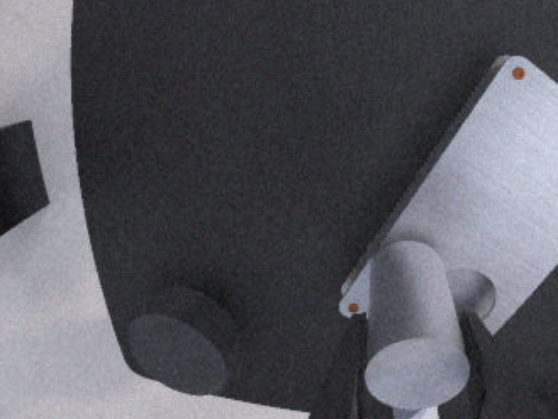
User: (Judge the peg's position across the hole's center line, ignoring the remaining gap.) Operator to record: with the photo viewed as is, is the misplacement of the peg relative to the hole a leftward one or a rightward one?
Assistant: Leftward

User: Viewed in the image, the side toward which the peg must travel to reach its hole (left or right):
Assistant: Right

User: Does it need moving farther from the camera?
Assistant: Yes.
